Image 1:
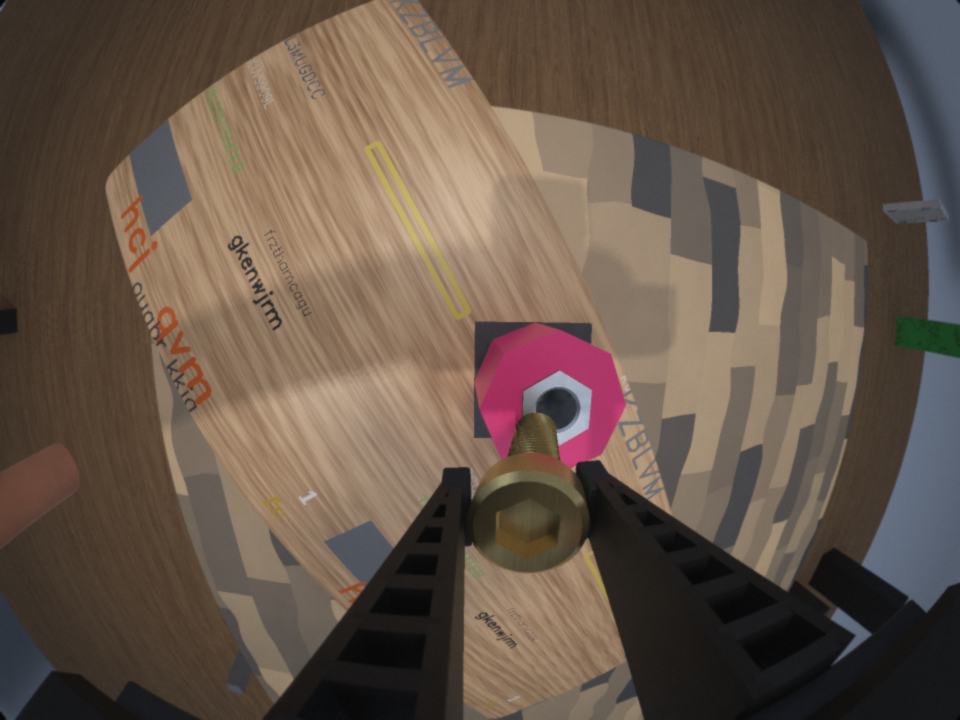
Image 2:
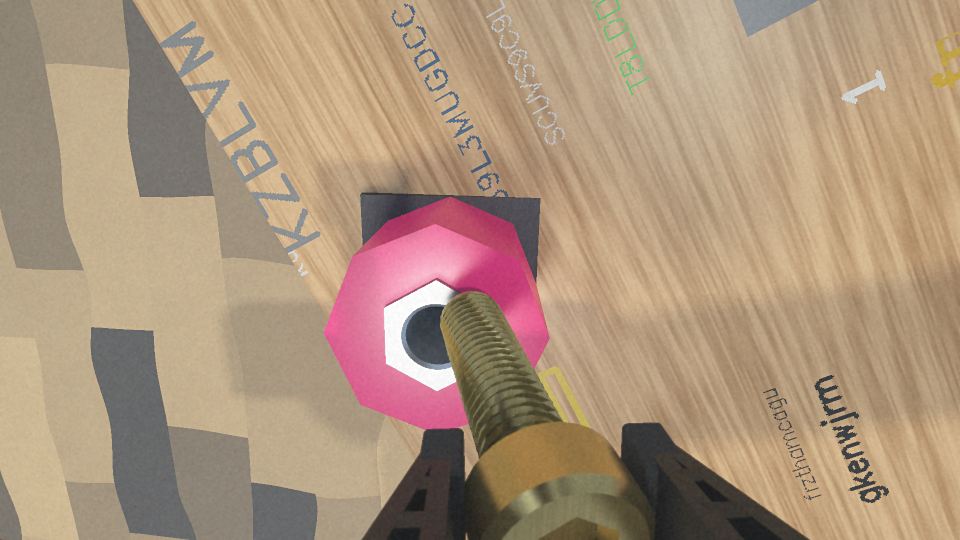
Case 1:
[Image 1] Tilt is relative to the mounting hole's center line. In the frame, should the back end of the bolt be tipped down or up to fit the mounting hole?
down
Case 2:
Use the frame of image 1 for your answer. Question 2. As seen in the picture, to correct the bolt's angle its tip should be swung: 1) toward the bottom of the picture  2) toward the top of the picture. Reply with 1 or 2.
2
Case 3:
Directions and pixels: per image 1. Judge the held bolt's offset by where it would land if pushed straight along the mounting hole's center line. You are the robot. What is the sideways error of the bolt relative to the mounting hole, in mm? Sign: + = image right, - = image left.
-11.4 mm
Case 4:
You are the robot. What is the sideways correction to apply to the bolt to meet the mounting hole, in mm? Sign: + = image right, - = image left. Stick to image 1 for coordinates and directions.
+11.4 mm
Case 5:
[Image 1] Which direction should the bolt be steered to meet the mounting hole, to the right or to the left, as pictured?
It should be steered to the right.
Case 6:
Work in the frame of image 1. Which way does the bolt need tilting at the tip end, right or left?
Left
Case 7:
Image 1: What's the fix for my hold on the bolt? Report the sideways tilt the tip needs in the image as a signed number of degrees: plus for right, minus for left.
-12.8°
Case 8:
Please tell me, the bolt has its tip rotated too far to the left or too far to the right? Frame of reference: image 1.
Too far to the right.
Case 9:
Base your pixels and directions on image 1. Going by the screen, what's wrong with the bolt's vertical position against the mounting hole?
It's low
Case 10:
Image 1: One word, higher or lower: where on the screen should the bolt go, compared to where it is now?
higher
